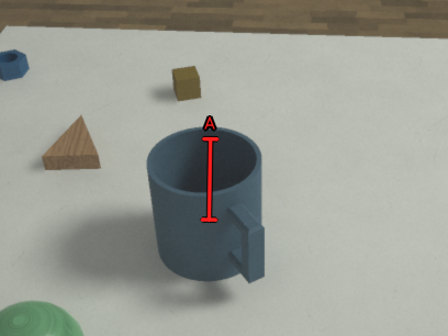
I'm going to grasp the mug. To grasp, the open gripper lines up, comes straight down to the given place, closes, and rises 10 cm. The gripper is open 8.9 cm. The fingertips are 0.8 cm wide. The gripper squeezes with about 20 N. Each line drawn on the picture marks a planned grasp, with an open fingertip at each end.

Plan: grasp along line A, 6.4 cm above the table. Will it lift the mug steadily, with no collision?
Yes.
